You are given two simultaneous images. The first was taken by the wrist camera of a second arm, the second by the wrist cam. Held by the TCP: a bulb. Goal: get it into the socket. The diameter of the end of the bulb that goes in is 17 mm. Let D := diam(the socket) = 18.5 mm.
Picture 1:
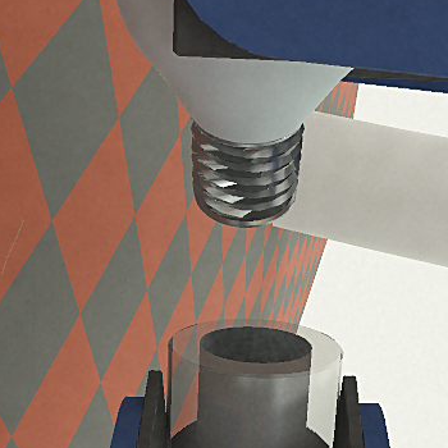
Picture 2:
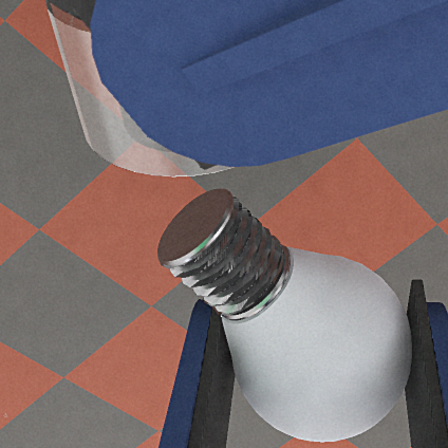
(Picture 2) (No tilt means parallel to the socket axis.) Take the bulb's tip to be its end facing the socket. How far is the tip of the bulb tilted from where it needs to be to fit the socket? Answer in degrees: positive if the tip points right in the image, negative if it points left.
-33°
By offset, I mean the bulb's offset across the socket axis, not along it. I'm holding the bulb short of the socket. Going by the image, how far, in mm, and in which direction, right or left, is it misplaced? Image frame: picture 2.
2.8 mm, left
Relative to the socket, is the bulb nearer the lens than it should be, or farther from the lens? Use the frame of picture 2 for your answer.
Farther
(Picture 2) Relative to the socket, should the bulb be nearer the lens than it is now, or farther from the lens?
Nearer
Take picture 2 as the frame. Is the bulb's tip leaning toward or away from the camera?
It's leaning away from the camera.
